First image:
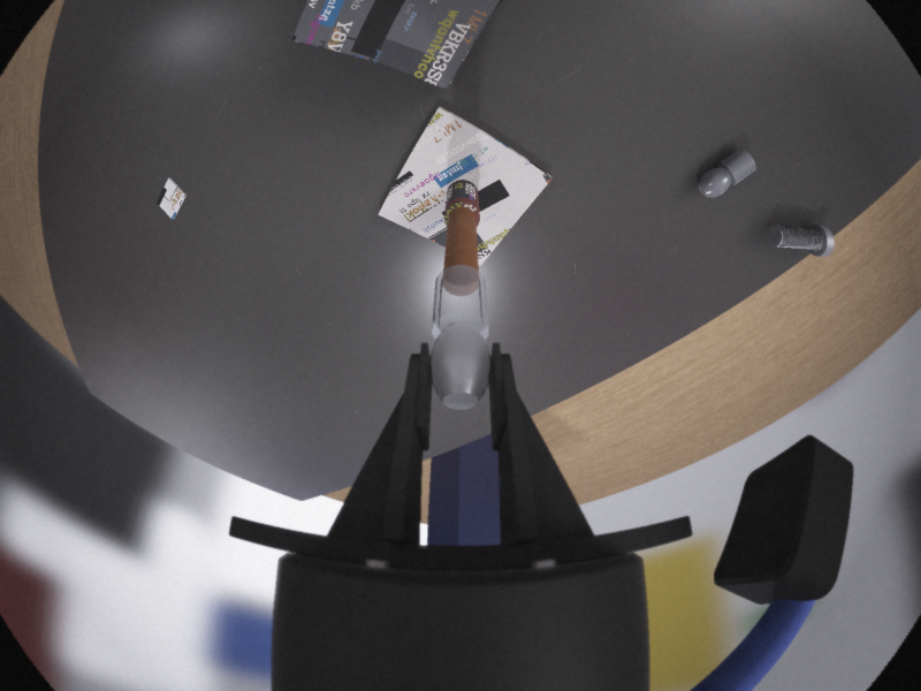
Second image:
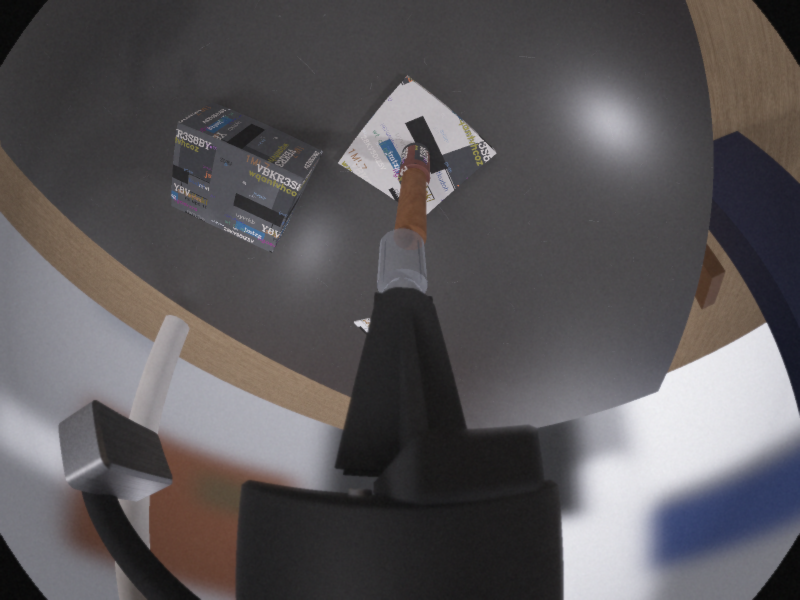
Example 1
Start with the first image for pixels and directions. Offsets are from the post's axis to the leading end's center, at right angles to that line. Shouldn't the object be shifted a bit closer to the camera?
No

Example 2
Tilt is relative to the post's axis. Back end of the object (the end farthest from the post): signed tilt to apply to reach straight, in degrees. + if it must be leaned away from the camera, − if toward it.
-4°

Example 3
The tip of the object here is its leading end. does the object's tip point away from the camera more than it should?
no

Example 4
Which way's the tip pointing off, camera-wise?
Toward the camera.
